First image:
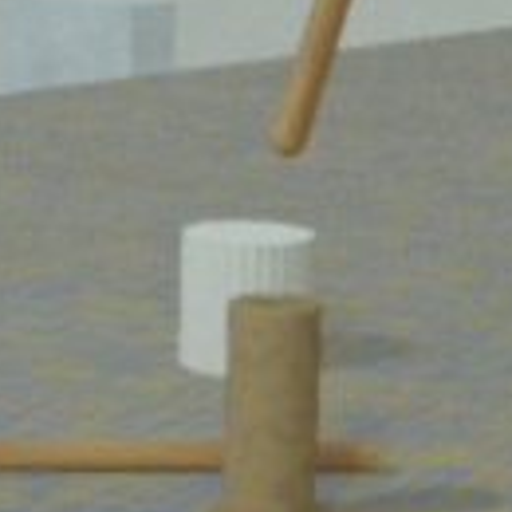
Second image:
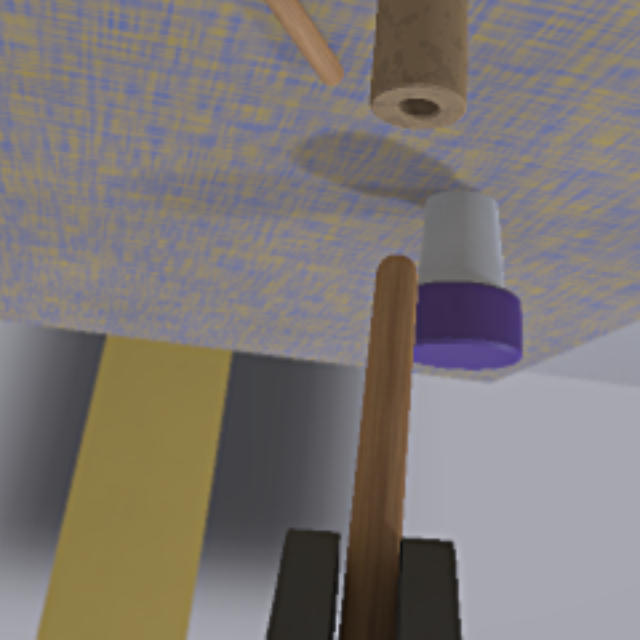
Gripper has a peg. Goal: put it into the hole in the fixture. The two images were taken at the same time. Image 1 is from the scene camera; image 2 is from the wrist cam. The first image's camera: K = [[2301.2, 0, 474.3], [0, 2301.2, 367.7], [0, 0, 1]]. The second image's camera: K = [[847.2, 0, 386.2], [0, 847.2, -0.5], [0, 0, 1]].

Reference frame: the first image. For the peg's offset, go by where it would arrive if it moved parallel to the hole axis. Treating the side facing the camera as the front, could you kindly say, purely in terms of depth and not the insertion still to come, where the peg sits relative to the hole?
Behind it
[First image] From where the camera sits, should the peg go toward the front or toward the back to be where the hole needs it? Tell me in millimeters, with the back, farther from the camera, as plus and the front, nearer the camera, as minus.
-1 mm
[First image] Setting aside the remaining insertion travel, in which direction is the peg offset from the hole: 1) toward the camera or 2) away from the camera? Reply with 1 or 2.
2
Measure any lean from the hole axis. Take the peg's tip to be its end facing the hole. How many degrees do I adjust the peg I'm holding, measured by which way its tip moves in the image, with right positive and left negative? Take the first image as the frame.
16°
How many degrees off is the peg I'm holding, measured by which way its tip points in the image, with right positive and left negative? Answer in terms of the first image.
-16°
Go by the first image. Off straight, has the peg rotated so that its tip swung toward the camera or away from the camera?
Away from the camera
